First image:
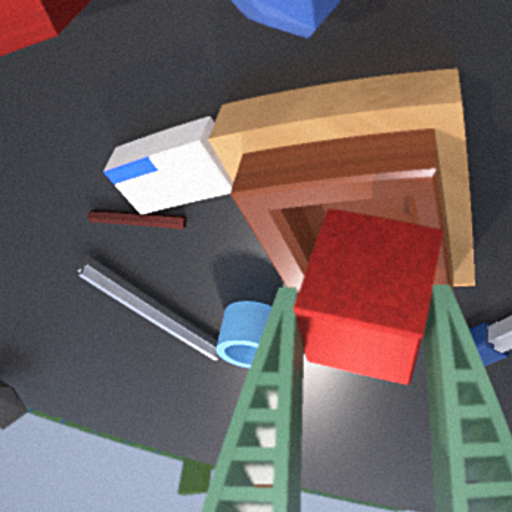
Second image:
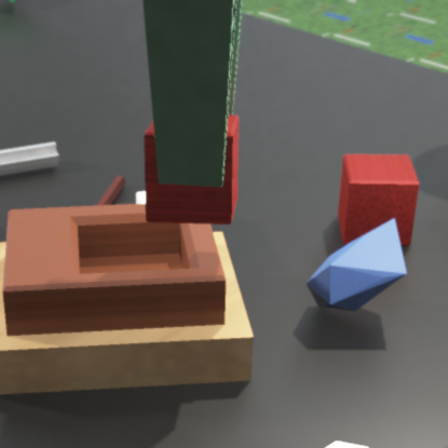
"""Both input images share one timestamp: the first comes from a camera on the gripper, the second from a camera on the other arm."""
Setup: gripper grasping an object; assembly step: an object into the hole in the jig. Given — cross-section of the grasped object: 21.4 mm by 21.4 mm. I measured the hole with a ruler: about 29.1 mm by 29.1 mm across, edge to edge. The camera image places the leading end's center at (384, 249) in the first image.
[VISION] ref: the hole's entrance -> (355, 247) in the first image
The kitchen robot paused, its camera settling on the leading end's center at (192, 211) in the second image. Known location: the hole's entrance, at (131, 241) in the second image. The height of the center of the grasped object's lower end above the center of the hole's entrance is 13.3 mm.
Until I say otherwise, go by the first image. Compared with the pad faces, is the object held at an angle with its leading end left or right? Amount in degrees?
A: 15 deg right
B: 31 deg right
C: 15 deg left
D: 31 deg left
A

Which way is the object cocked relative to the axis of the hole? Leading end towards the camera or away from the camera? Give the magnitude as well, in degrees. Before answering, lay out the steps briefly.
Leading end at (384, 249)
20 mm back along its center line: (360, 338)
If it were straight, that would be at (378, 339)
The difference has a component of 1.7 px away from the camera
At about 2.57 px/mm, that's 1.7 / 2.57 = 0.7 mm
Its back end leans asin(0.7 / 20) = 2° that way, so its leading end points towards the camera
Answer: towards, 2 deg

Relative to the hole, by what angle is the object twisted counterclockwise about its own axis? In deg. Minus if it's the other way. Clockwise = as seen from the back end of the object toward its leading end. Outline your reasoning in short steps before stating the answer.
Across its leading end, its midline runs from (335, 240) to (433, 260)
Matched to the hole, that would run from (336, 247) to (433, 253)
So it's rolled about 12° clockwise
Answer: -12

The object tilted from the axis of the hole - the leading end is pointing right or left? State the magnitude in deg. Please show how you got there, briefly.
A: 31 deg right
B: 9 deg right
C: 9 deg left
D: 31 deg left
Leading end at (384, 249)
20 mm back along its center line: (360, 338)
If it were straight, that would be at (378, 339)
The difference has a component of 17.8 px left
At about 5.58 px/mm, that's 17.8 / 5.58 = 3.2 mm
Its back end leans asin(3.2 / 20) = 9° that way, so its leading end points right
Answer: B

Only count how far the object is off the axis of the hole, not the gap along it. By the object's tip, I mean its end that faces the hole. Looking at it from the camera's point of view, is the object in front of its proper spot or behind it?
front

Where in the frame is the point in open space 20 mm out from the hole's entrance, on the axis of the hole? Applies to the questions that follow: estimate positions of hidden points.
(348, 319)

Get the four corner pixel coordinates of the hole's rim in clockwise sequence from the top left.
(278, 215), (406, 202), (422, 278), (315, 284)

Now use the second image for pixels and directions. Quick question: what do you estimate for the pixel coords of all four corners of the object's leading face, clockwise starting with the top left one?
(159, 199), (234, 201), (229, 224), (148, 222)

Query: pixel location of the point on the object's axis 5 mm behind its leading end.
(192, 192)

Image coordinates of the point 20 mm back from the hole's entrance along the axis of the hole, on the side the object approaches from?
(130, 173)

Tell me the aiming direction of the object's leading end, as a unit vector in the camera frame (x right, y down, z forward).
[0.02, 0.92, 0.39]

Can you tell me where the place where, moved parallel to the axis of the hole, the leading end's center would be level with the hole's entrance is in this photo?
(192, 257)

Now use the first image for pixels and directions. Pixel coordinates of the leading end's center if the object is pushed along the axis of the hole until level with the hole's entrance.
(387, 201)

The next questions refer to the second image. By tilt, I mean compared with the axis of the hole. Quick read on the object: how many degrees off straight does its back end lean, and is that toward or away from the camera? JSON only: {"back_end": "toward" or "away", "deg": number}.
{"back_end": "away", "deg": 9}

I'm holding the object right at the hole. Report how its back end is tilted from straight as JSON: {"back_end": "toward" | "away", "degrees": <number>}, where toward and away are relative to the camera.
{"back_end": "away", "degrees": 9}

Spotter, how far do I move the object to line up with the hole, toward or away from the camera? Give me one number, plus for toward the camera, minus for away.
-9.1 mm
